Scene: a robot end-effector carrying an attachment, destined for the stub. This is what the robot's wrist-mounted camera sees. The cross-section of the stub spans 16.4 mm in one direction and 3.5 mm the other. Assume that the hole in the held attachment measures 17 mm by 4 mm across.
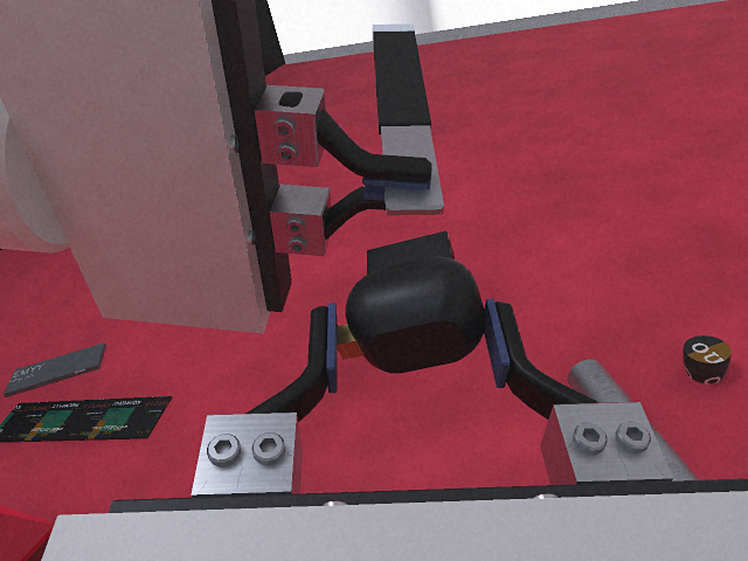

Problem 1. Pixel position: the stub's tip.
(415, 212)
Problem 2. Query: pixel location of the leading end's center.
(410, 251)
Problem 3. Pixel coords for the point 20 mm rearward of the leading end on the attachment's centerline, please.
(415, 307)
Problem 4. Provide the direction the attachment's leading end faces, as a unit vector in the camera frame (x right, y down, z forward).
[-0.01, -0.69, 0.73]
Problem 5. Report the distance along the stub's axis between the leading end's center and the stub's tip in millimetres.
16 mm
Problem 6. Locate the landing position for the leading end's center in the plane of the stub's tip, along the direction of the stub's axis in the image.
(406, 213)
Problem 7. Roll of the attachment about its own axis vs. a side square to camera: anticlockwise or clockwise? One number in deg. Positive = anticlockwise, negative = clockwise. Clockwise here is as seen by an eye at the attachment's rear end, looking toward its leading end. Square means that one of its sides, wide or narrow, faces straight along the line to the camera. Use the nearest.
+11.8
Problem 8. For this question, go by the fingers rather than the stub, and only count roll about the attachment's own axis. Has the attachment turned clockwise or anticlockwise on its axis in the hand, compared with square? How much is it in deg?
17.9° anticlockwise
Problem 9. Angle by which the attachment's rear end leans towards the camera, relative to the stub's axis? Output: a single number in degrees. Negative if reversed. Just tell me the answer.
+0.5
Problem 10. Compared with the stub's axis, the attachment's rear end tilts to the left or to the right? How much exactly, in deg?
0.8° left
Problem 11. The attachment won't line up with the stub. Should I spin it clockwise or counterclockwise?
Spin it 17.9° clockwise.
